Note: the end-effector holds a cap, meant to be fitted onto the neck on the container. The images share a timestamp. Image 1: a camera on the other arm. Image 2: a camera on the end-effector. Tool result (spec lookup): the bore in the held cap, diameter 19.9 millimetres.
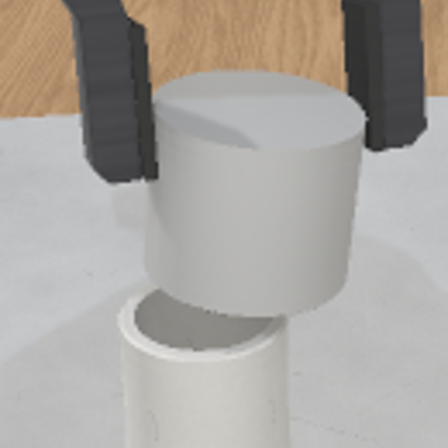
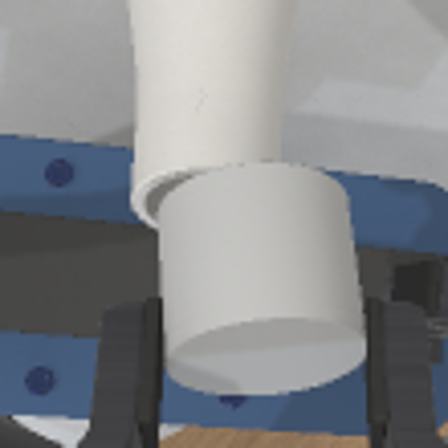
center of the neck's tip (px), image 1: x=203, y=313
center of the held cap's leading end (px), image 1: x=245, y=267
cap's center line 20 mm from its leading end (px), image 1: x=259, y=108
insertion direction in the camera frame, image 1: [0.02, 0.88, 0.47]
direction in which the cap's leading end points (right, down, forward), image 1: [-0.07, 0.89, 0.46]
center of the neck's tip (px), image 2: x=206, y=206
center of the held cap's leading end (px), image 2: x=252, y=210
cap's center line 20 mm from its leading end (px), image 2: x=267, y=358
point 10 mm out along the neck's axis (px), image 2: x=204, y=276
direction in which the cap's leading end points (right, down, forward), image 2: [-0.10, -0.89, 0.45]
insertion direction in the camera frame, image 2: [0.00, -0.89, 0.46]
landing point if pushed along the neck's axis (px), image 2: x=253, y=190
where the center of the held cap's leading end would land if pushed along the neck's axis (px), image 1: x=245, y=288
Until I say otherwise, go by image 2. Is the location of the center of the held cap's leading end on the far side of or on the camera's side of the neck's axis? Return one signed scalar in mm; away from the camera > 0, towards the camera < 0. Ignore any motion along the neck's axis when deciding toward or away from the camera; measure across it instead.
-4
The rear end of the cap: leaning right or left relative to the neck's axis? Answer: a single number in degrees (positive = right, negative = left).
6
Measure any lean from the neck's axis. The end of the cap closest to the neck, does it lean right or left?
It leans left.
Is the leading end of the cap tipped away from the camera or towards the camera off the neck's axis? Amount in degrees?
0°
